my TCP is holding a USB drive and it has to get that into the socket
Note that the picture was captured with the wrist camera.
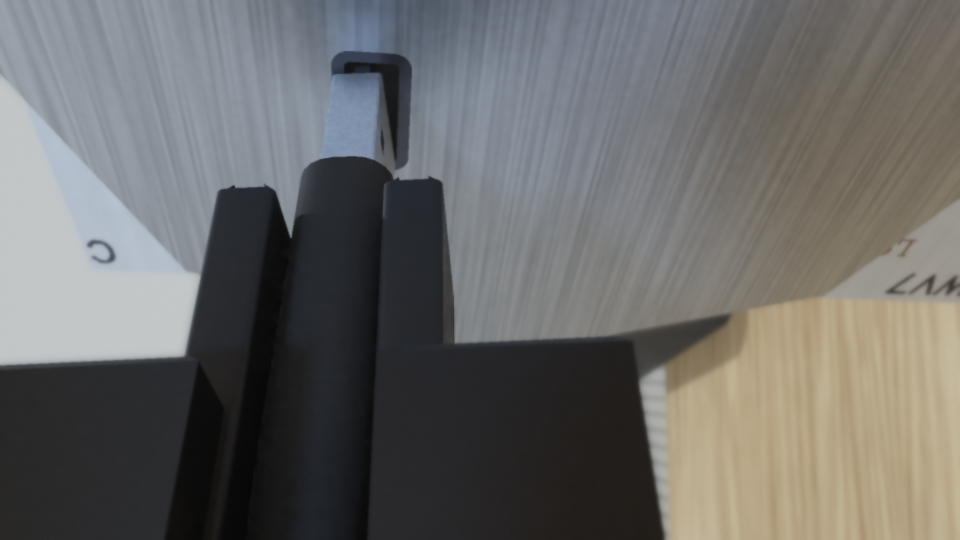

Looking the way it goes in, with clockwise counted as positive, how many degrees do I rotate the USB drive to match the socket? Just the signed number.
+7
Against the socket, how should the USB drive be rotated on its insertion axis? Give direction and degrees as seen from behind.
Clockwise 7°
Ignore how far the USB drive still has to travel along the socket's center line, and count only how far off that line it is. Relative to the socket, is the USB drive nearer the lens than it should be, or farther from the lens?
Farther
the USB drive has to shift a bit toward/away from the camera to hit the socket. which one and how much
toward, 1 mm
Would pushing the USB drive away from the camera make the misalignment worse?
Yes
